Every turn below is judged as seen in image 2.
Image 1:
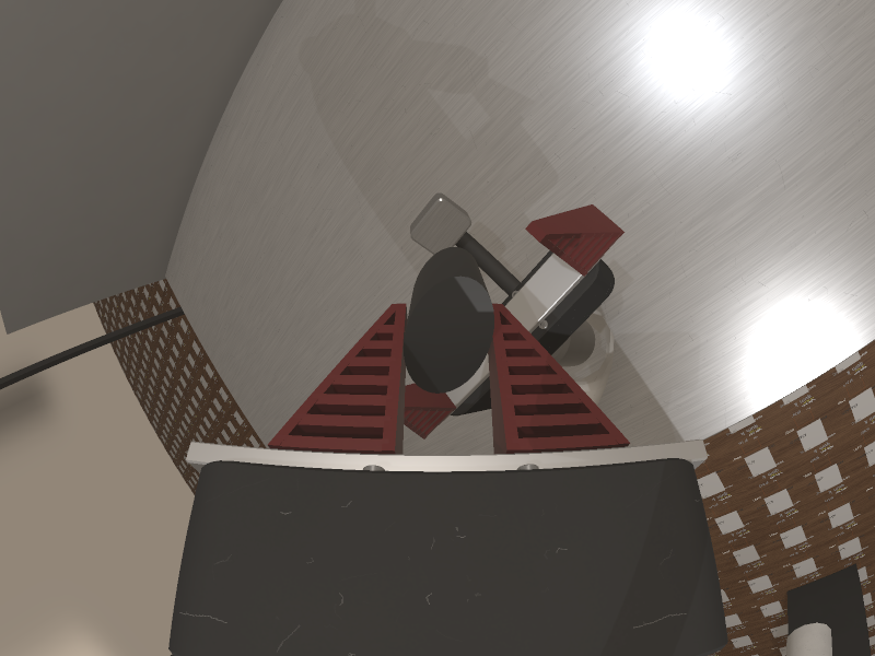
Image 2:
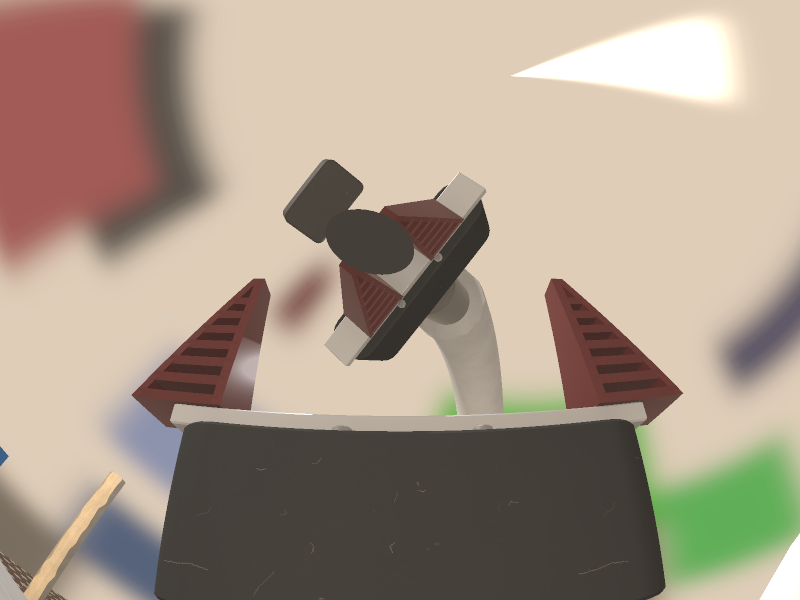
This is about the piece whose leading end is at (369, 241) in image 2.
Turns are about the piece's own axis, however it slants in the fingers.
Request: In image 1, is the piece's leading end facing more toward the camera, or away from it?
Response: Away
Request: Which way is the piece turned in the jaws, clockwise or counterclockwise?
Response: Counterclockwise
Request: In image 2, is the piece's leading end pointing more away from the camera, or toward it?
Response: Toward
